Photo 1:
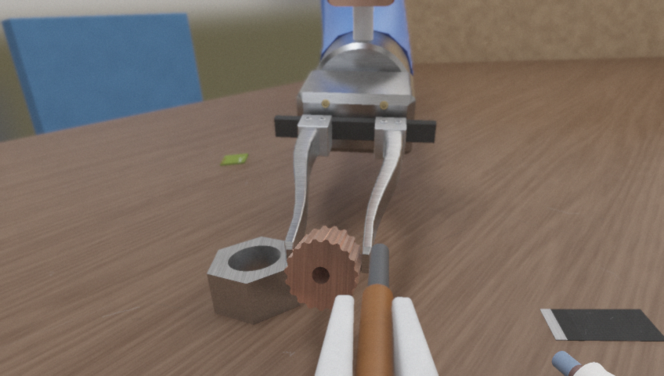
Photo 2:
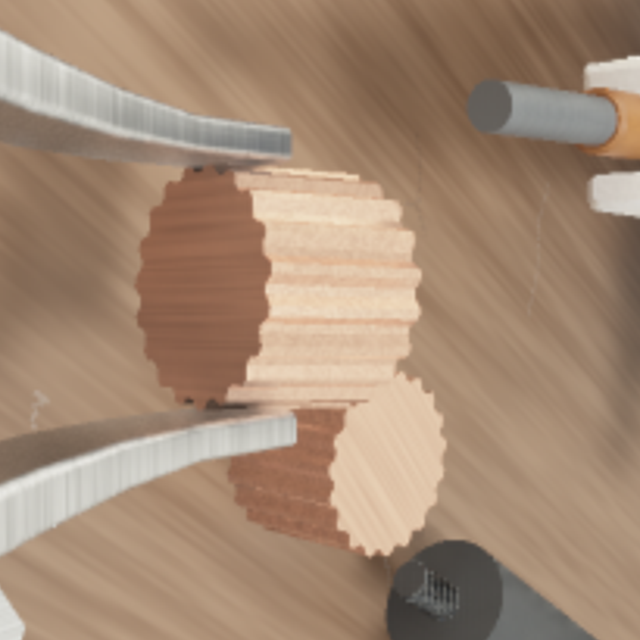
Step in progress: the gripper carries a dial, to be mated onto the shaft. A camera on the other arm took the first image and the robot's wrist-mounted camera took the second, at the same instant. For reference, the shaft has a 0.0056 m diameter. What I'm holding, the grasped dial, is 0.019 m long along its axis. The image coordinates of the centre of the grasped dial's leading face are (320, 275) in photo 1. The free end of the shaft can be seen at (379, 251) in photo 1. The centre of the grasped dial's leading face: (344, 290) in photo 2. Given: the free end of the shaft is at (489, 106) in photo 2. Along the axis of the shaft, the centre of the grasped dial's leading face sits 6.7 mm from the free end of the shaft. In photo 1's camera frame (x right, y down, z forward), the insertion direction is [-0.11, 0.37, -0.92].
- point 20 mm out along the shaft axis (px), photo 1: (381, 221)
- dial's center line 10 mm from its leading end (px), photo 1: (325, 265)
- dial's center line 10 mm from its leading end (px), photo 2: (268, 288)
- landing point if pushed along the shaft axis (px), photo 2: (381, 290)
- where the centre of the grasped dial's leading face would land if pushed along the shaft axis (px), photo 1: (317, 287)

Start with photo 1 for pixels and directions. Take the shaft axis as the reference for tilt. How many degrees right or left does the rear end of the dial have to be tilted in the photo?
4° left.

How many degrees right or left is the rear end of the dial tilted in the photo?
4° right.

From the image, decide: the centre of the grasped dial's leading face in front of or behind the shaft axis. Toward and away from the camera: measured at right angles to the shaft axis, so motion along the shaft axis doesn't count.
behind

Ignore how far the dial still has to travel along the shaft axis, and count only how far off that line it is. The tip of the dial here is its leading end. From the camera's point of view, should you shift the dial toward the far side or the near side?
The near side

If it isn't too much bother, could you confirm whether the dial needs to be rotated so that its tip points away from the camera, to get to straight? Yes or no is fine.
Yes

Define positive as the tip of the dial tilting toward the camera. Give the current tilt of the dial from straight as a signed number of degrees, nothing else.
13

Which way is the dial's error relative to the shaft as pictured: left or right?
Left

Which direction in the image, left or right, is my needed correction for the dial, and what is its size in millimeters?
Right, 17.2 mm

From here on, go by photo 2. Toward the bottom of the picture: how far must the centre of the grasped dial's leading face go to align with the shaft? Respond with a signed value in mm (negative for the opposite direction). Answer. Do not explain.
-20.3
